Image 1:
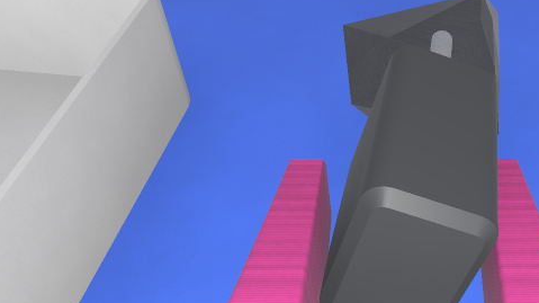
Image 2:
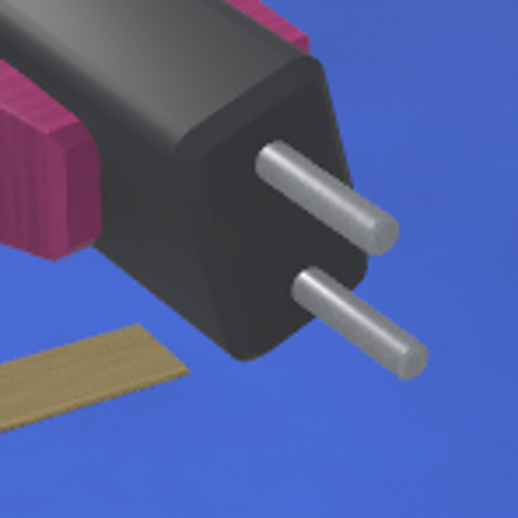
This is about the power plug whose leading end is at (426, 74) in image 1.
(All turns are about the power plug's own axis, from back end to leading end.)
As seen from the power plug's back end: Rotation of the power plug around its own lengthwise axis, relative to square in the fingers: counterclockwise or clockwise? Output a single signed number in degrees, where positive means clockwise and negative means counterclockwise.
19

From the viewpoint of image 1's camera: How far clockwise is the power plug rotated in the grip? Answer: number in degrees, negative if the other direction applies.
19
